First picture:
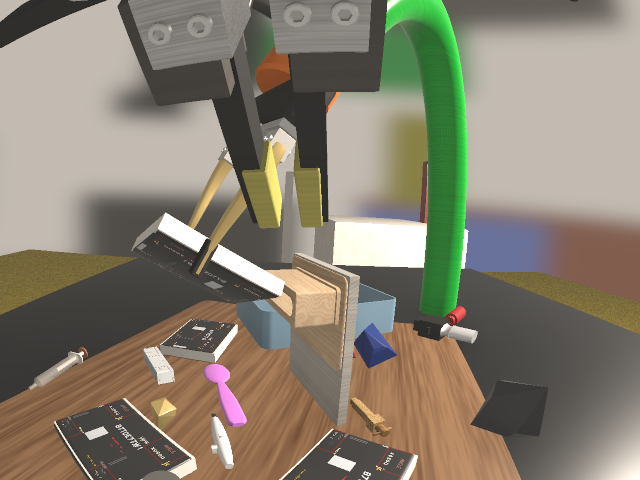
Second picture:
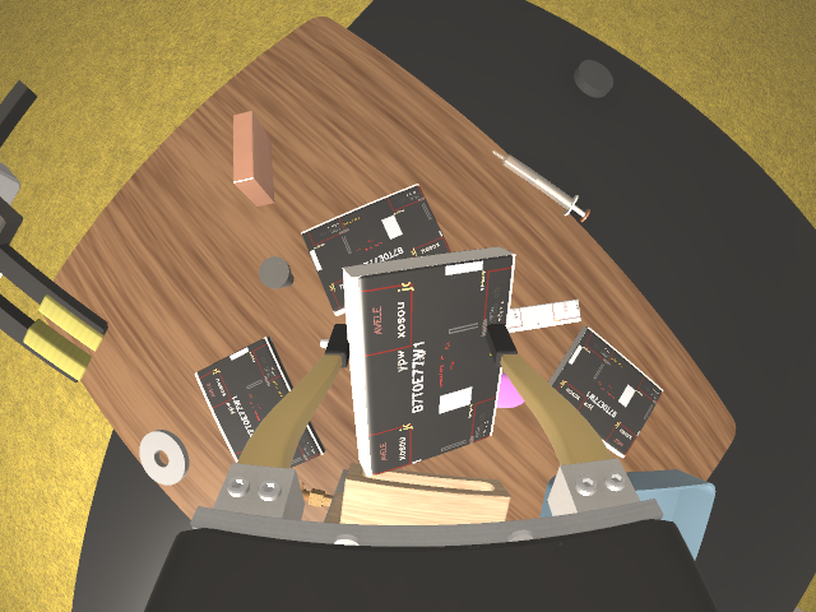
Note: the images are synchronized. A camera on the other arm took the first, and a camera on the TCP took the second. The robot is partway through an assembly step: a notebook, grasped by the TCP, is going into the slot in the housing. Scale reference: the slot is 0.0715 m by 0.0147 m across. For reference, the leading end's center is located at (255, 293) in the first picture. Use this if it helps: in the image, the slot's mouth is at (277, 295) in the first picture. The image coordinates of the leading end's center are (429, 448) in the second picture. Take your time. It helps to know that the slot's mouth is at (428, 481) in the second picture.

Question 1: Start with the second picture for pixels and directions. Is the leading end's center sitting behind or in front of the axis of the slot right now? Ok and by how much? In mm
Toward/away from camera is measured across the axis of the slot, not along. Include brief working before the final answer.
The second picture: leading end at (429, 448), slot at (428, 481)
The first picture: leading end at (255, 293), slot at (277, 295)
Let g be the gap along the axis, d the offset away from the second picture's camera, and s the offset to the right in the second picture
s ≈ -2.4 mm
In the second picture it looks 16.5 mm out along the axis: 0.94 g + 0.33 d = 16.5
In the first picture it looks -2.7 mm across the axis (down is positive): 0.91 d - 0.41 s = -2.7
Solving: g = 19.0 mm, d = -4.0 mm
=> 4.0 mm in front
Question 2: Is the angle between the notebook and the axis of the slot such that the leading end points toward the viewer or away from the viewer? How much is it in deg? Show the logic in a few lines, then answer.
If it were straight, the notebook would be seen about 75° from end-on
It's seen about 45° from end-on
Its back end leans 75 - 45 = 30° toward the viewer, so its leading end points away from the viewer
=> 30° away
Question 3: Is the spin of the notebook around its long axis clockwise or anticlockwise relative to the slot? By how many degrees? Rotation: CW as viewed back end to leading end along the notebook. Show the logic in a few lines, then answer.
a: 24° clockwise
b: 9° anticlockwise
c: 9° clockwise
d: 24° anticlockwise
Across its leading end, its midline runs from (363, 468) to (487, 428)
Matched to the slot, that would run from (360, 447) to (497, 446)
So it's rolled about 24° anticlockwise
=> d
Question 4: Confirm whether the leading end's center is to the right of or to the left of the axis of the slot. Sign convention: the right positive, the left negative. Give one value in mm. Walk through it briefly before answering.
Leading end at (429, 448), slot at (428, 481)
Gap along the axis ≈ 19.0 mm
Pushed straight in, it lands at (423, 482)
Its miss has a component of 4.7 px to the left
Scale that way ≈ 1.93 px/mm
Offset = 4.7 / 1.93 = 2.4 mm
=> -2.4
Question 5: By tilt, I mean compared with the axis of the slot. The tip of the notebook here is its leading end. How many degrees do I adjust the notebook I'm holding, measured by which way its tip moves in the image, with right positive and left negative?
-5°
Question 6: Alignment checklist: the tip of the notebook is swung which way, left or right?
right
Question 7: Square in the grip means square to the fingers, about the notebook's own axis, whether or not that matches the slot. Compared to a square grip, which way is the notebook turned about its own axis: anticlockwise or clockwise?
Anticlockwise
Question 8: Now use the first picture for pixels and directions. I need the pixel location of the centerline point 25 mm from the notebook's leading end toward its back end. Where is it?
(230, 280)
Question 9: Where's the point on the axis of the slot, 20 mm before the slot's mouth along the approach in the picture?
(253, 297)
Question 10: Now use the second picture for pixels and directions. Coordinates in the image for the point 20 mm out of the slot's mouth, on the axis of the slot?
(434, 445)
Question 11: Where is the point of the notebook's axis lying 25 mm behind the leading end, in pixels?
(431, 410)
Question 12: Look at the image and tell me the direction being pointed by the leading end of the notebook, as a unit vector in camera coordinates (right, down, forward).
[0.00, 0.91, 0.41]
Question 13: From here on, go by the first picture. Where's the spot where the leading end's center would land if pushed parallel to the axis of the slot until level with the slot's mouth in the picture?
(278, 292)
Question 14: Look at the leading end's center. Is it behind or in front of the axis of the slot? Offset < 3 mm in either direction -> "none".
In front
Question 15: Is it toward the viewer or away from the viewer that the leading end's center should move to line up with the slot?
Away
